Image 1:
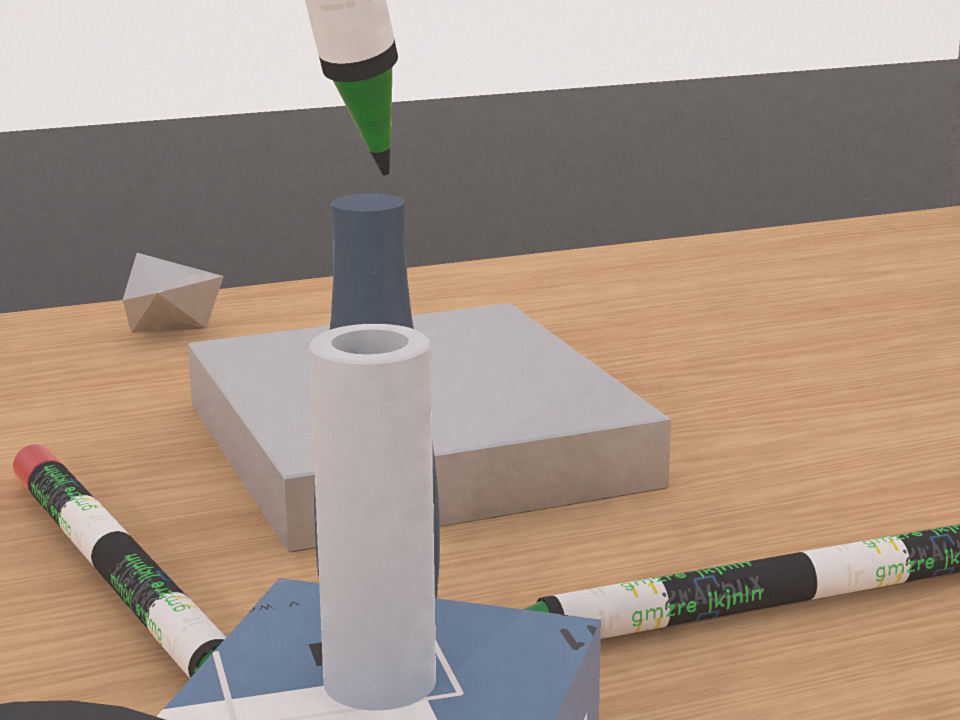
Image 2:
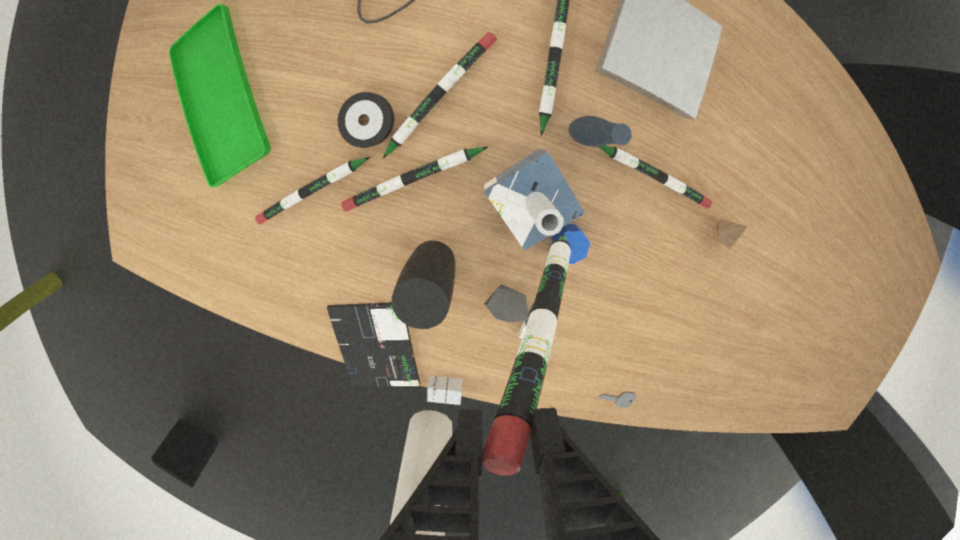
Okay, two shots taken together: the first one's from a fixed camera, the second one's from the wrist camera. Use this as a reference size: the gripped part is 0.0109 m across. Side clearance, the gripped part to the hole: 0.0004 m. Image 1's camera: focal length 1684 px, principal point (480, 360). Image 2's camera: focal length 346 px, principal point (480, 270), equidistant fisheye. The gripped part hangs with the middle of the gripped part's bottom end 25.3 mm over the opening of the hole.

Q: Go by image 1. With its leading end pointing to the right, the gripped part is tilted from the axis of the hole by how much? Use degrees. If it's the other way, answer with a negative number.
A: 10

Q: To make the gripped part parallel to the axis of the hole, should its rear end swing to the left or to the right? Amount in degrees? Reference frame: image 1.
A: right, 10°

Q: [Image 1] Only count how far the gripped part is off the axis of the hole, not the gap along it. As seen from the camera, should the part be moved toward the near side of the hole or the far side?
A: near

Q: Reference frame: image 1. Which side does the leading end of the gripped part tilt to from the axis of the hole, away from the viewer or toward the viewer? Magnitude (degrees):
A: away, 16°

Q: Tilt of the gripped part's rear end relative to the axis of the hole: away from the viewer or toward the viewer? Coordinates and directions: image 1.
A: toward

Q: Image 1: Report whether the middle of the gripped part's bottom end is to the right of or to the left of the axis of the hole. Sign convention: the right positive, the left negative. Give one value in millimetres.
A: 3.0

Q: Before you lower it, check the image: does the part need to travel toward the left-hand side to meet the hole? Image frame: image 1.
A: Yes
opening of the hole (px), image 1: (370, 341)
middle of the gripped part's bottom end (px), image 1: (385, 173)
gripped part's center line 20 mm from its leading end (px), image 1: (357, 49)
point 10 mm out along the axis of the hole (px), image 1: (368, 277)
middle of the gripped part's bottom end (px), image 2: (563, 235)
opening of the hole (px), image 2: (550, 222)
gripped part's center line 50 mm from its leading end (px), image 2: (553, 279)
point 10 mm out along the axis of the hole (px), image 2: (553, 227)
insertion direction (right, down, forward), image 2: [0.00, -0.40, 0.91]
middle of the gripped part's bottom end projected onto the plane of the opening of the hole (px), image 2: (555, 223)
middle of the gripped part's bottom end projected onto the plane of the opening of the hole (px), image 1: (389, 337)

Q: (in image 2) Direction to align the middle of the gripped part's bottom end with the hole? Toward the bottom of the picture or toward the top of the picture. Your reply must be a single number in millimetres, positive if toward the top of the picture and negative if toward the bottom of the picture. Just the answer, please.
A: 0.3
